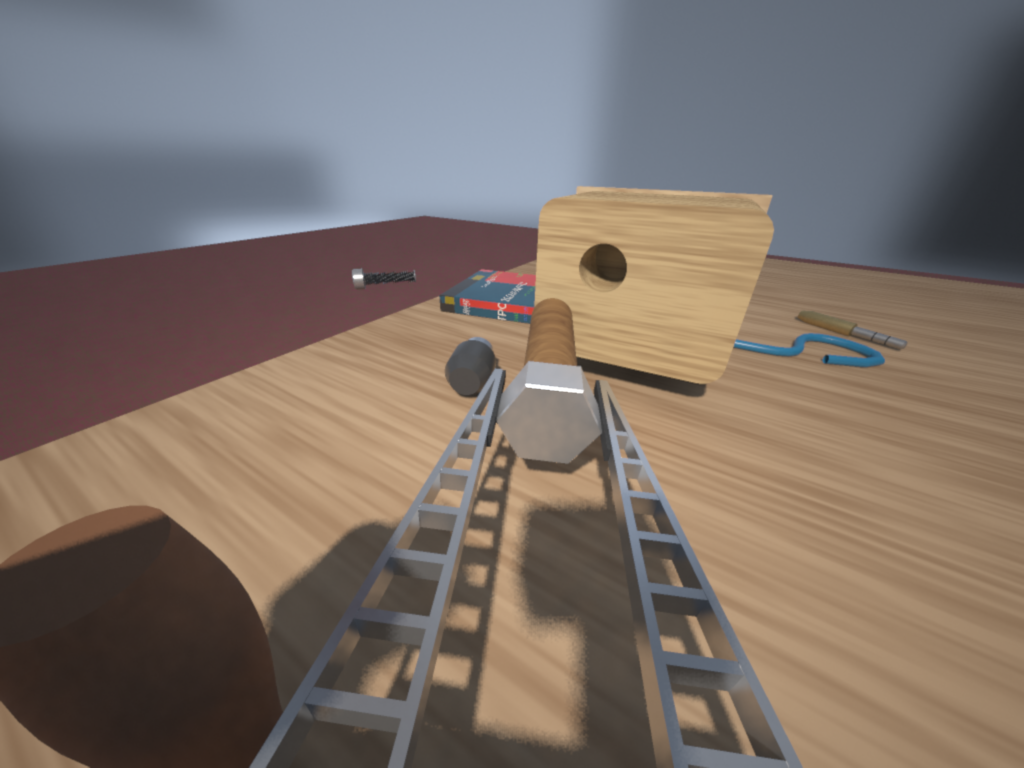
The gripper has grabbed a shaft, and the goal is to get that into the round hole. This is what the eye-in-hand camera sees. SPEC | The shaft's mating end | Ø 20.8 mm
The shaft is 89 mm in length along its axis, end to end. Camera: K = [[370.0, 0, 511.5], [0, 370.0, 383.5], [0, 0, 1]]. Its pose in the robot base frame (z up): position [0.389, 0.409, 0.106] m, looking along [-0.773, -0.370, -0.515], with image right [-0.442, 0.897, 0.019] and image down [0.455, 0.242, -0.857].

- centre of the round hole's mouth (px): (602, 268)
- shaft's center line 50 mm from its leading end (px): (550, 365)
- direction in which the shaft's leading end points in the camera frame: [0.10, -0.53, 0.84]
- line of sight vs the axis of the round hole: 18°
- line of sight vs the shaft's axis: 22°
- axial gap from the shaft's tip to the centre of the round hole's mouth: 6 mm
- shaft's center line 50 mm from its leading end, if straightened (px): (507, 356)
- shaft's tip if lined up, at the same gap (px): (599, 271)
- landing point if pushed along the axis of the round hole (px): (555, 314)
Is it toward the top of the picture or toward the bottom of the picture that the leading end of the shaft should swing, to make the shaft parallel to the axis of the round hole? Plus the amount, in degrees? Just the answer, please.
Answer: down, 2°
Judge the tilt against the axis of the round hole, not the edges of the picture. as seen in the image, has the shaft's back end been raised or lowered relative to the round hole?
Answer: it's been lowered.
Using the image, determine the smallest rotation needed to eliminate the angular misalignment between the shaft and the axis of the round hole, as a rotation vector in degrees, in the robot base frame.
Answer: [0, -1, -20]
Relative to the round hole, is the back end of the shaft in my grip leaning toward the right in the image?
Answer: Yes
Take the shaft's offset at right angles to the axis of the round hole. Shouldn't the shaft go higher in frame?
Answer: Yes
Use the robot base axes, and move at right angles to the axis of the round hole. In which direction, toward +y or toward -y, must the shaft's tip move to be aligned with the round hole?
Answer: +y
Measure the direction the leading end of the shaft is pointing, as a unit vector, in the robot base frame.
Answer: [-0.94, -0.35, 0.02]
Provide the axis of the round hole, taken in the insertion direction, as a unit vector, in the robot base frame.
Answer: [-1.00, 0.00, 0.00]
